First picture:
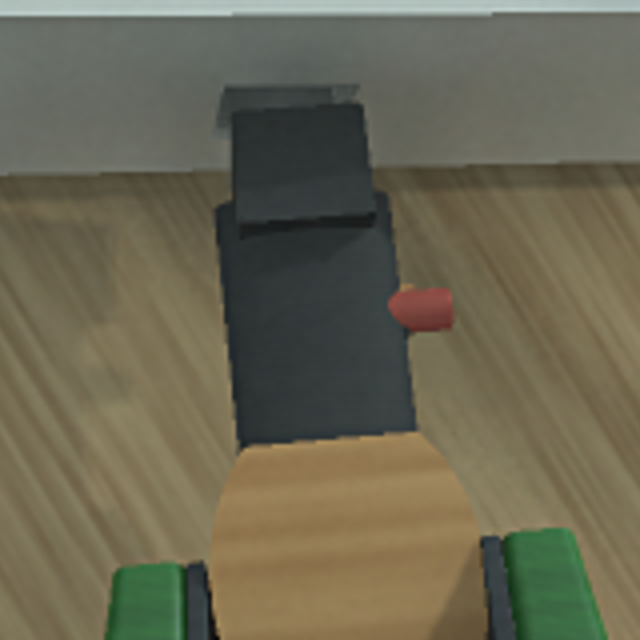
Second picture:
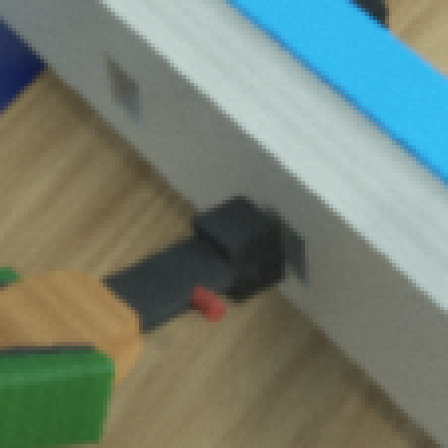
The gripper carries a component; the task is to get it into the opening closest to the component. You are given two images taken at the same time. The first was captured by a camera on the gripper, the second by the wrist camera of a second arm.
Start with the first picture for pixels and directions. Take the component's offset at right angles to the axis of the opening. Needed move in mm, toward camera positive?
-3.6 mm
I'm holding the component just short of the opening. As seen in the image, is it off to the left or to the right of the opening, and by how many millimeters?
To the right, 0.6 mm
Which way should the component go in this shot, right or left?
It should go left.
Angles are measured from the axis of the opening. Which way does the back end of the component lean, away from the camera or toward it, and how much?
Toward the camera, 2.4 degrees.
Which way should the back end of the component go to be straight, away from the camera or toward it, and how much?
Away from the camera, 2.4 degrees.
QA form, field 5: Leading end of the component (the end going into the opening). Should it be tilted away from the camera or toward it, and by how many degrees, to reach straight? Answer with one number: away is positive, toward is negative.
-2.4°
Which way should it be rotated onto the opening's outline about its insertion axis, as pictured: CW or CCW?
CW
